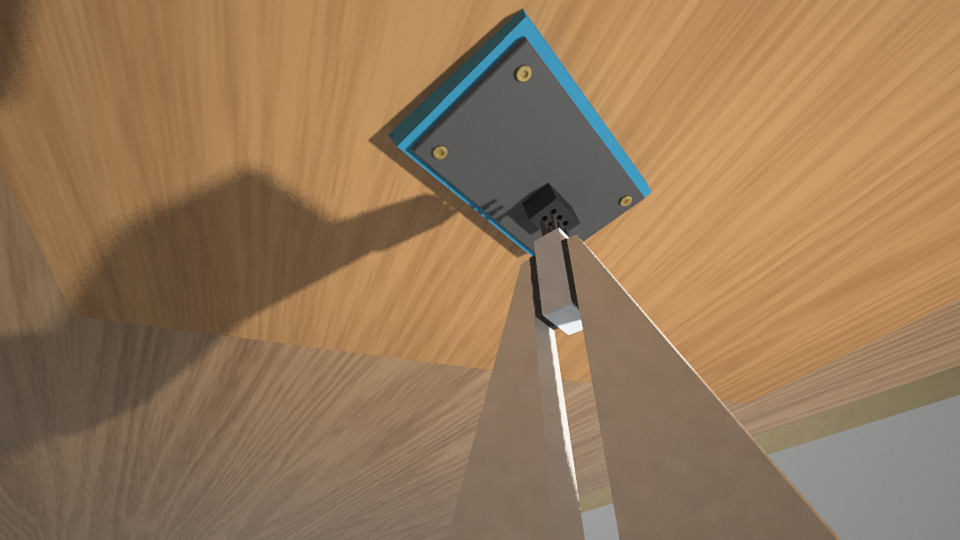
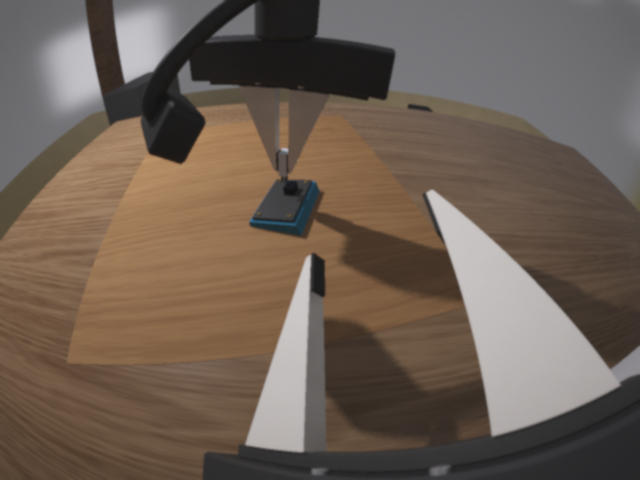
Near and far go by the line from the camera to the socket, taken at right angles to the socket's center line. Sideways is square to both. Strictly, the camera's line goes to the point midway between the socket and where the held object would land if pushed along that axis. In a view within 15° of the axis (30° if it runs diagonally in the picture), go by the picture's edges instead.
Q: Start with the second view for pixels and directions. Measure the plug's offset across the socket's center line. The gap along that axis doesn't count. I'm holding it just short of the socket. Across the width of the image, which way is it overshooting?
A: To the left.

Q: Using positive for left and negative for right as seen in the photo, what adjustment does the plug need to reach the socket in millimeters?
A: -5 mm

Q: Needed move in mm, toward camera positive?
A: -7 mm

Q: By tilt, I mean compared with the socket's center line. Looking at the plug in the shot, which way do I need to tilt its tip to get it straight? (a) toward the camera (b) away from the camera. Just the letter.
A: a

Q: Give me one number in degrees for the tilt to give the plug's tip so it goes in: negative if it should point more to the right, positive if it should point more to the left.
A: -8°

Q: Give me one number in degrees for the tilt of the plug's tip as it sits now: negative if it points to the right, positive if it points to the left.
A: +8°

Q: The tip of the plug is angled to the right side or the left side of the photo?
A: It is angled to the left side.
